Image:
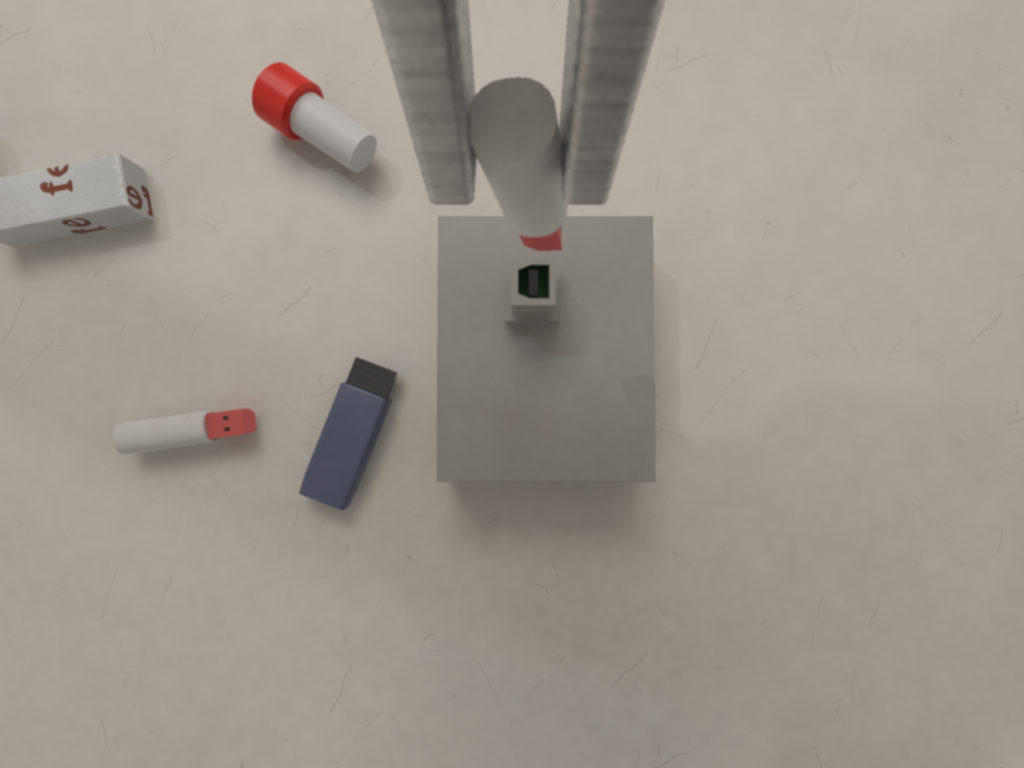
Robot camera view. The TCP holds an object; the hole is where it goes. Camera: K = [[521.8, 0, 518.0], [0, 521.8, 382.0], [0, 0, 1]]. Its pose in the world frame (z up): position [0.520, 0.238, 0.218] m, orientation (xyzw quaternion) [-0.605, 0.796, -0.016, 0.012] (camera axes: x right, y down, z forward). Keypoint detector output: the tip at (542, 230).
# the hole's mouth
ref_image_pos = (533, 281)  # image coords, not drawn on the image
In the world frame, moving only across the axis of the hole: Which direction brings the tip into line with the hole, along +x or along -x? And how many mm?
2 mm -x
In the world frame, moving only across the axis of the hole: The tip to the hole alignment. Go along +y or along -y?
+y
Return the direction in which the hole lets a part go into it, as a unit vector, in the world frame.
[0.00, 0.00, -1.00]
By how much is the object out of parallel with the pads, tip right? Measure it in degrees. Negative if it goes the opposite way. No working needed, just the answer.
+8
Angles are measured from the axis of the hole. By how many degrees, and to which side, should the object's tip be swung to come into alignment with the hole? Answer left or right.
8 degrees, left
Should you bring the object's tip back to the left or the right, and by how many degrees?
The left, 8°
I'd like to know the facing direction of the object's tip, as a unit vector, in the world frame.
[-0.03, -0.13, -0.99]
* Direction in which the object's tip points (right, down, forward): [0.14, 0.03, 0.99]
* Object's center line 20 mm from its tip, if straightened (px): (548, 188)
